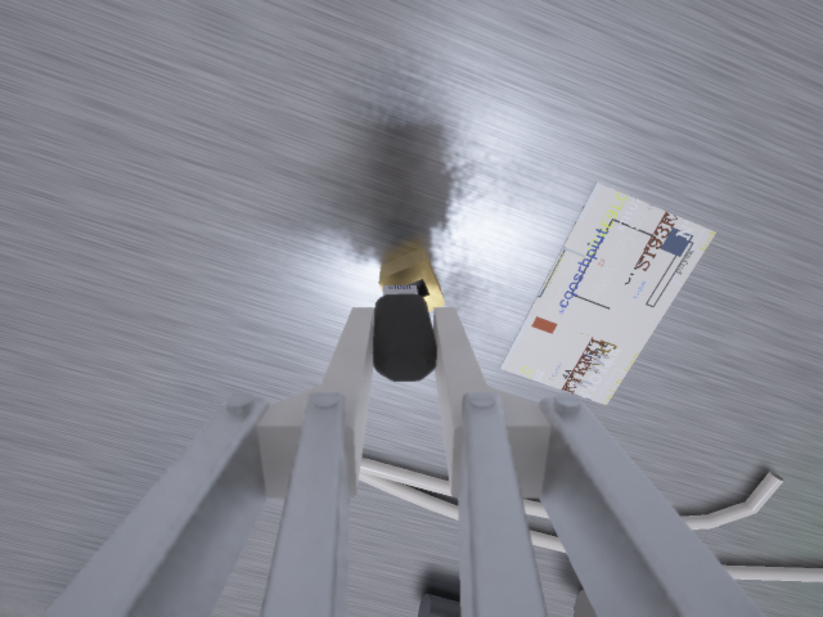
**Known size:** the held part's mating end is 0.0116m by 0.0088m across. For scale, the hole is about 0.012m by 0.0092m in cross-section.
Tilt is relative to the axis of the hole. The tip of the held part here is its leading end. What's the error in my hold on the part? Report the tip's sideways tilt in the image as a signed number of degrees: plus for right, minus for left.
-2°
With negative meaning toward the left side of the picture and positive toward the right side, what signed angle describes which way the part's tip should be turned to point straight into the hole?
+2°
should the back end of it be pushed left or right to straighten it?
left
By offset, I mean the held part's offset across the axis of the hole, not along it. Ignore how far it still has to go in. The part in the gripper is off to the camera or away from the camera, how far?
To the camera, 3.5 mm.
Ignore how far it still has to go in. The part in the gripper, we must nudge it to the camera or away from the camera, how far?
Away from the camera, 3.5 mm.
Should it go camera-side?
No.
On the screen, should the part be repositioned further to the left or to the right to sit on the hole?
It should be repositioned further to the right.
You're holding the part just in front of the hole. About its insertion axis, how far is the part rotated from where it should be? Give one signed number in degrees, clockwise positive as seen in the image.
+24°
